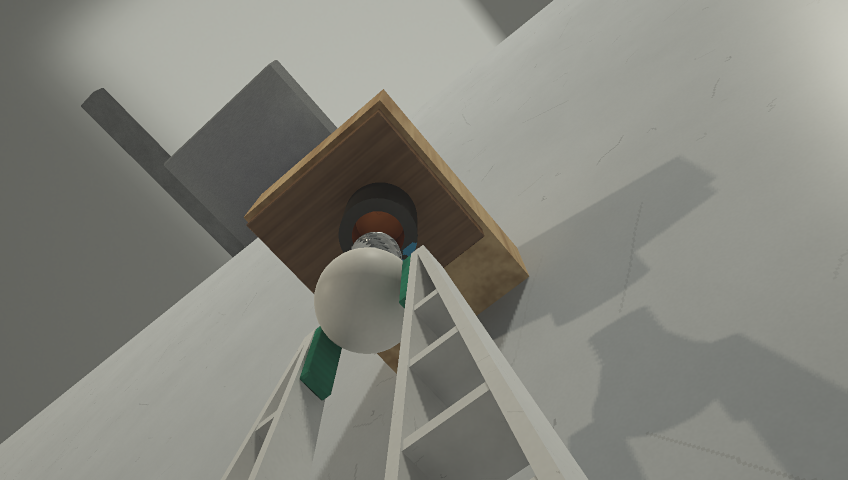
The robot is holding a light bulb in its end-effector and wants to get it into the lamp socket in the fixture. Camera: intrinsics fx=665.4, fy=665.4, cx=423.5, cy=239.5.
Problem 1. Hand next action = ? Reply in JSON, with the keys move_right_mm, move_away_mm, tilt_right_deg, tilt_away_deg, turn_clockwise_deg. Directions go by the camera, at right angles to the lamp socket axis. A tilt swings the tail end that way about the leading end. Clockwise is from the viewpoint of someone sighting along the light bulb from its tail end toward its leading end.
{"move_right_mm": -0.1, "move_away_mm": -0.1, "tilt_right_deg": 1, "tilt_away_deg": 0, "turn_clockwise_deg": 0}
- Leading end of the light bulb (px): (376, 254)
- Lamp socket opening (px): (378, 236)
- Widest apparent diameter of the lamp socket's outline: 52 px
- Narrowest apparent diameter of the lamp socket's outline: 49 px
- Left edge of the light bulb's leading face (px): (351, 251)
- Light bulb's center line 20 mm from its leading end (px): (369, 289)
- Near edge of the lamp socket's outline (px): (381, 211)
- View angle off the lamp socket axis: 20°
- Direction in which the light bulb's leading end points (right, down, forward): [0.00, -0.33, 0.94]
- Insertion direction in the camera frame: [-0.02, -0.34, 0.94]

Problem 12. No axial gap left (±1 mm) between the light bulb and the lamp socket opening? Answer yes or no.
No
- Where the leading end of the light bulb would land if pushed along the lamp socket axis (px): (378, 236)
